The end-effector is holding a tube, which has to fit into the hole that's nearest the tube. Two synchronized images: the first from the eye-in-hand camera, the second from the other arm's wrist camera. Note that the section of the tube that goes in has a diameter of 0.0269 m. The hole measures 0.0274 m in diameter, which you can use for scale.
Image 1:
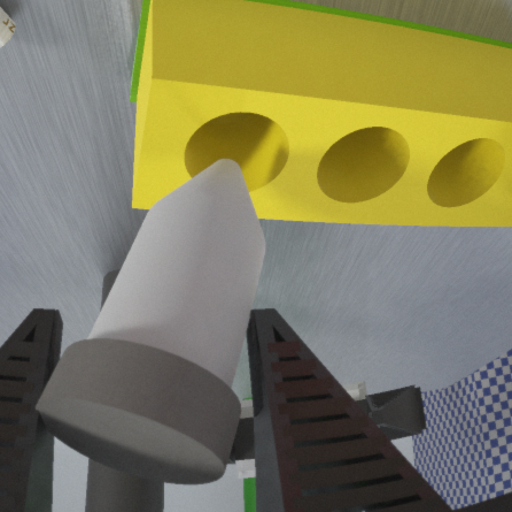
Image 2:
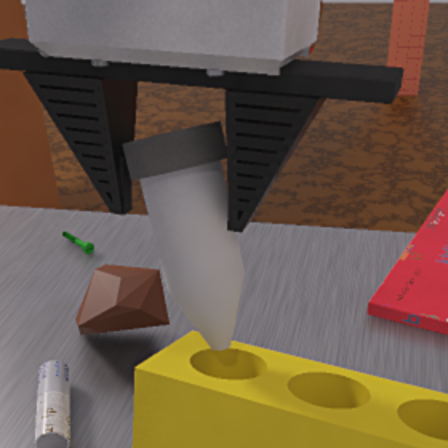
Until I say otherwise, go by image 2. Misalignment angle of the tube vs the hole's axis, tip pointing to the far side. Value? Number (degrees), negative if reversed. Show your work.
If it were straight, the tube would be seen about 67° from end-on
It's seen about 73° from end-on
Its rear end leans 73 - 67 = 6° to the far side, so its tip points to the near side
Final answer: -6
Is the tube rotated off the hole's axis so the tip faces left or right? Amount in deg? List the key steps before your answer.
Tip at (221, 347)
50 mm back along its center line: (188, 204)
If it were straight, that would be at (233, 203)
The difference has a component of 45.6 px left
At about 3.08 px/mm, that's 45.6 / 3.08 = 14.8 mm
Its rear end leans asin(14.8 / 50) = 17° that way, so its tip points right
Final answer: Right, 17°
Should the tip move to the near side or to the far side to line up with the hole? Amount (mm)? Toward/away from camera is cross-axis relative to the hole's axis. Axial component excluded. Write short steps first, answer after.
Image 2: tip at (221, 347), hole at (228, 363)
Image 1: tip at (227, 169), hole at (237, 155)
Let g be the gap along the axis, d the offset away from image 2's camera, and s the offset to the right in image 2
s ≈ -3.0 mm
In image 2 it looks 5.2 mm out along the axis: 0.91 g + 0.4 d = 5.2
In image 1 it looks 2.8 mm out along the axis: 0.65 g - 0.76 d - 0.02 s = 2.8
Solving: g = 5.3 mm, d = 0.9 mm
Final answer: Near side, 0.9 mm
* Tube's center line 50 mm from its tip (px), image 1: (169, 337)
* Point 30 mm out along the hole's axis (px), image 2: (236, 281)
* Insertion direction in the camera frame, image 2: [-0.07, 0.92, 0.38]
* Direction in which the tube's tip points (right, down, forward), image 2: [0.22, 0.93, 0.28]
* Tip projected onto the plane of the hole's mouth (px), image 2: (220, 361)
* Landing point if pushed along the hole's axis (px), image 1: (225, 155)
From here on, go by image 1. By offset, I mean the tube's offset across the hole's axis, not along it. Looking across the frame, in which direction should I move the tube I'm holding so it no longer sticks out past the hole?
To the right.
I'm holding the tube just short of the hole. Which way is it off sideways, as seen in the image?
Left.
